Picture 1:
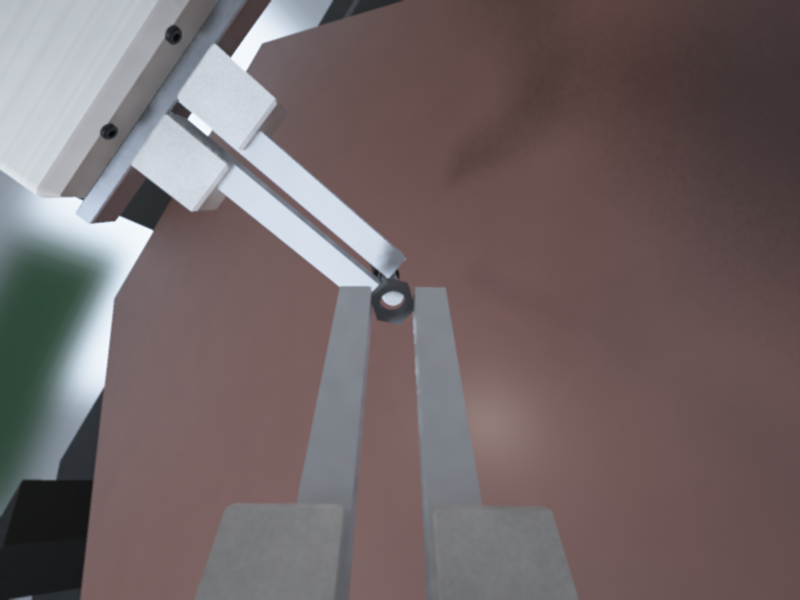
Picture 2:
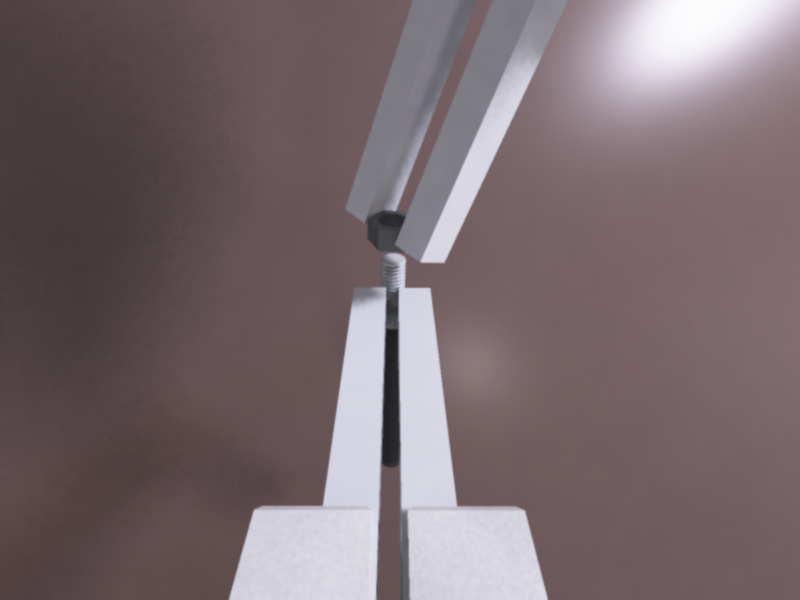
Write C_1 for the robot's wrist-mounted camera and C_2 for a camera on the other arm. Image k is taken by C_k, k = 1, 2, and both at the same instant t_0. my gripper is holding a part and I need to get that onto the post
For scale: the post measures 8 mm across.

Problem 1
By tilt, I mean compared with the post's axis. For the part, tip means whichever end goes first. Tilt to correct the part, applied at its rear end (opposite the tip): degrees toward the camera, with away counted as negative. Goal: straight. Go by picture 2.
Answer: -2°

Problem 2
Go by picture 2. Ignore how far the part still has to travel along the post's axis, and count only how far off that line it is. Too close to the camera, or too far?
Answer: Too close.

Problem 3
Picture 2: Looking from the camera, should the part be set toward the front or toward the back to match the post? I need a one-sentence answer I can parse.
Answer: It should be set toward the back.

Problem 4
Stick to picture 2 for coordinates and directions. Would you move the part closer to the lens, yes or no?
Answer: No
